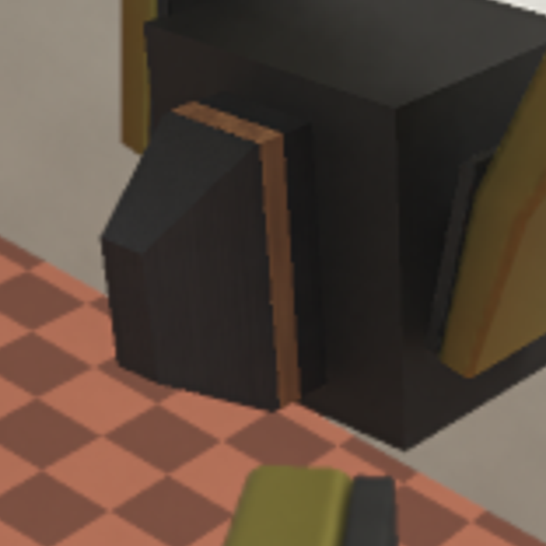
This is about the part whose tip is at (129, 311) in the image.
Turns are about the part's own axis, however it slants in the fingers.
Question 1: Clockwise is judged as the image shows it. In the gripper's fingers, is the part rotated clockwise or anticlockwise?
anticlockwise

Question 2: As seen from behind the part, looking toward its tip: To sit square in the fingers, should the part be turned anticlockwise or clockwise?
anticlockwise
